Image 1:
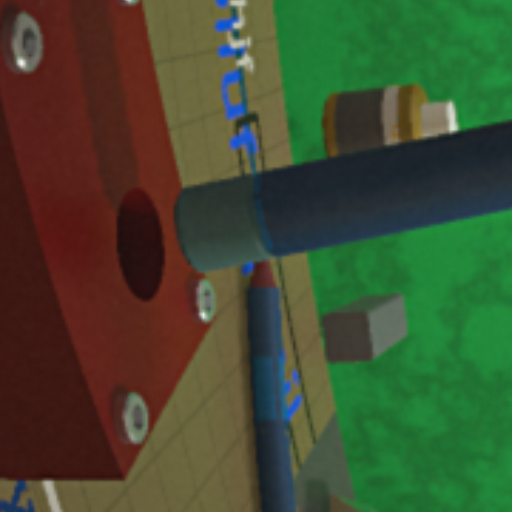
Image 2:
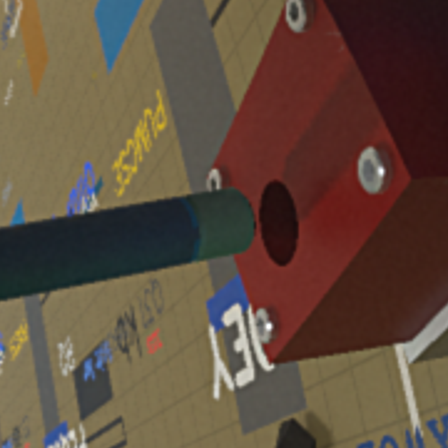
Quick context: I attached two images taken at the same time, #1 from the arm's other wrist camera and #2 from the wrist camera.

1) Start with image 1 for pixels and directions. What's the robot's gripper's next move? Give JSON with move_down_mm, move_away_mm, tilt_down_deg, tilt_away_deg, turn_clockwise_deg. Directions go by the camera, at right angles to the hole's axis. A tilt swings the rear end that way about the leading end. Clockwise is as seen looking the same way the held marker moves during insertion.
{"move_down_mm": 1.2, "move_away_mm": 1.2, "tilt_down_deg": 6, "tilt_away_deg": -5, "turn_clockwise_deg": 0}
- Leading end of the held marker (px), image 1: [186, 231]
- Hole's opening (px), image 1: [141, 244]
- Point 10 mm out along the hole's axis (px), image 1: [208, 239]
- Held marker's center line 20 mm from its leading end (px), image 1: [331, 201]
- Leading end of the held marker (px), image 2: [240, 219]
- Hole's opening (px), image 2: [278, 223]
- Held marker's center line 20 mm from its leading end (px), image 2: [135, 239]
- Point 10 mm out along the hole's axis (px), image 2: [225, 228]
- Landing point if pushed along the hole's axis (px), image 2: [280, 215]
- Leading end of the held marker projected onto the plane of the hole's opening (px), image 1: [136, 235]
